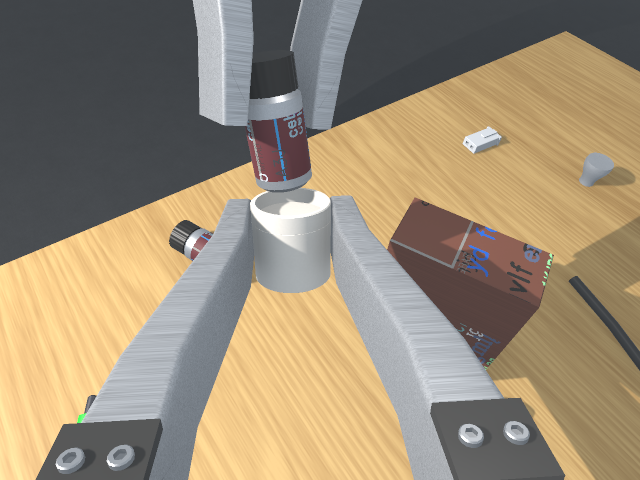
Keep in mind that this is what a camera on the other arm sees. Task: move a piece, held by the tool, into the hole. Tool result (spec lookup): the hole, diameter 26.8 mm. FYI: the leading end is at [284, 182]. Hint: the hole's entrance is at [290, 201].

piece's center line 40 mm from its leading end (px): [267, 81]
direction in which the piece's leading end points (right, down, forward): [0.12, 0.85, 0.51]
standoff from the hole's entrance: 1.4 mm
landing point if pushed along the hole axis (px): [285, 185]
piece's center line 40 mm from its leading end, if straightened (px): [280, 79]

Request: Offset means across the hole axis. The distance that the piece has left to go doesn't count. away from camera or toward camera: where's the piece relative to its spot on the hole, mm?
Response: away from camera, 16.9 mm

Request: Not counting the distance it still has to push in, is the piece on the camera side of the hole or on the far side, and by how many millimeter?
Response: On the far side, 16.9 mm.

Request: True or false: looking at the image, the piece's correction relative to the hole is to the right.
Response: True

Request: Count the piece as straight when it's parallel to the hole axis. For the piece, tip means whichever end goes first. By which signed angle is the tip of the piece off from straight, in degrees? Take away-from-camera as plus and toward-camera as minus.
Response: +4°
